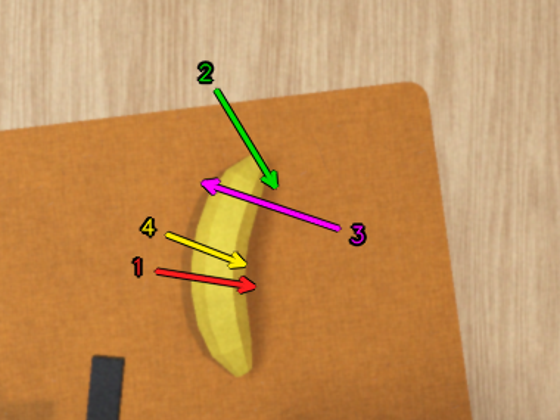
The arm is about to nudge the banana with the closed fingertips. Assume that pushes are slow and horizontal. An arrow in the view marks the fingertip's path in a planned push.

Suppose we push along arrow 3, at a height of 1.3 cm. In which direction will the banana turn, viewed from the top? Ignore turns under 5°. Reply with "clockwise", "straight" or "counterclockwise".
counterclockwise
